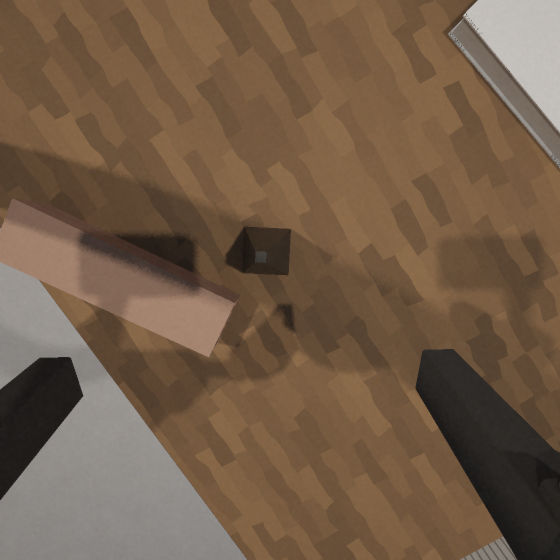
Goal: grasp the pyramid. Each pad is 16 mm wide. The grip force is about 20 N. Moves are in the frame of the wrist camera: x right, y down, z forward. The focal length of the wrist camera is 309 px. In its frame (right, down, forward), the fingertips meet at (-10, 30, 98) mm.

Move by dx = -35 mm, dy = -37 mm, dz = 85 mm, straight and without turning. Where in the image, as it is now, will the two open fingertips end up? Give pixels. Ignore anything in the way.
(112, 268) and (294, 265)

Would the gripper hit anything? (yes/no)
no
